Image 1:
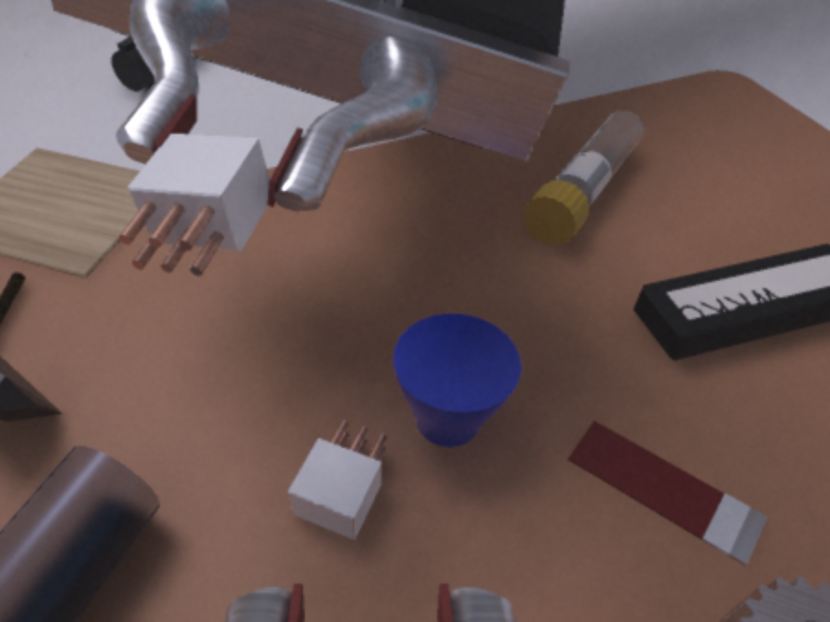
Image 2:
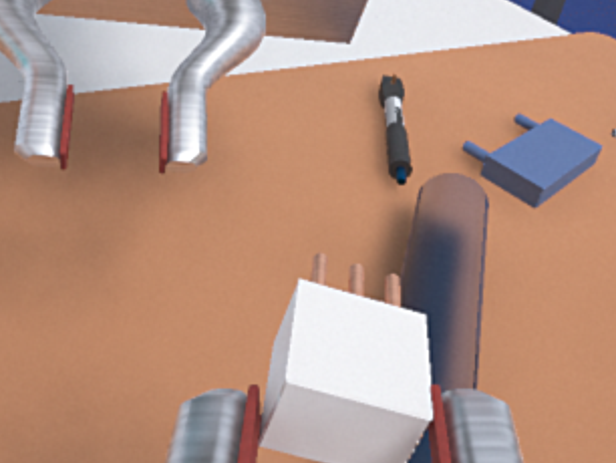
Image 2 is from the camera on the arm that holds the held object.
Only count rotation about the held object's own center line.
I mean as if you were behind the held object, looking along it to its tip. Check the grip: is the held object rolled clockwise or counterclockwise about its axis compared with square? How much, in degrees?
19 deg clockwise
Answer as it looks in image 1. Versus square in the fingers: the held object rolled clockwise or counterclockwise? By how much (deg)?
19 deg counterclockwise
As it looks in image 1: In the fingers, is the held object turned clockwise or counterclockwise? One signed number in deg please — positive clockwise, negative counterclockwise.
-19
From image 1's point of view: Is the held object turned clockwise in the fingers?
no
